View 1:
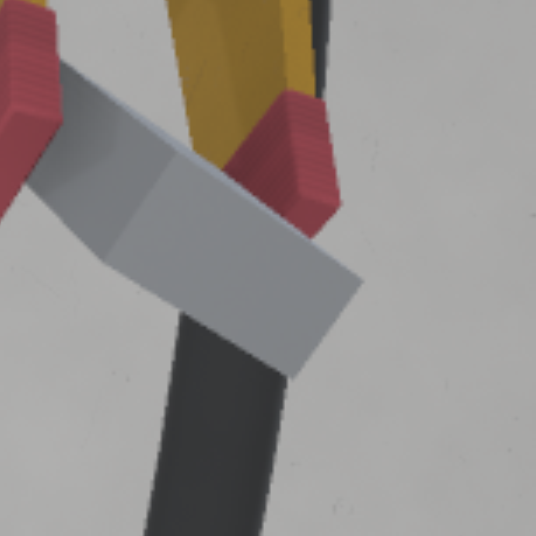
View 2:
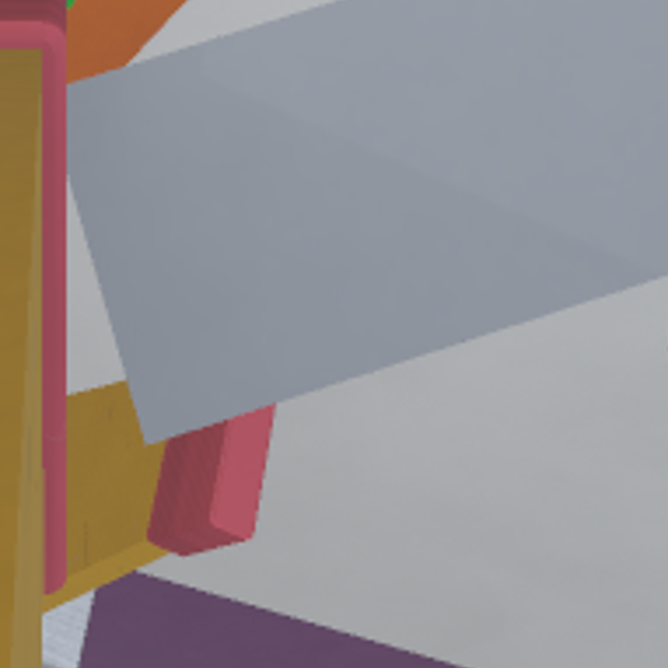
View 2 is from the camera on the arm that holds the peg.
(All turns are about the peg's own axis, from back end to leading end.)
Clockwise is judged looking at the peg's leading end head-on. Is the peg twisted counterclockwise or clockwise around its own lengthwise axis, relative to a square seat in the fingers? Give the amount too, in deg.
17° clockwise
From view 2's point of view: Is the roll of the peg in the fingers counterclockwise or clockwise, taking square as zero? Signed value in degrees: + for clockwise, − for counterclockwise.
-17
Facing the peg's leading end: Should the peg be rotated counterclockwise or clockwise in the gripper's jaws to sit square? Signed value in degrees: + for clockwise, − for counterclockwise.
-17
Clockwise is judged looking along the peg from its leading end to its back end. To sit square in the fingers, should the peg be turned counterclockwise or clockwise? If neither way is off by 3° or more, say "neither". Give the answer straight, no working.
Counterclockwise
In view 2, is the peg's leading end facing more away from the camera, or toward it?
Away
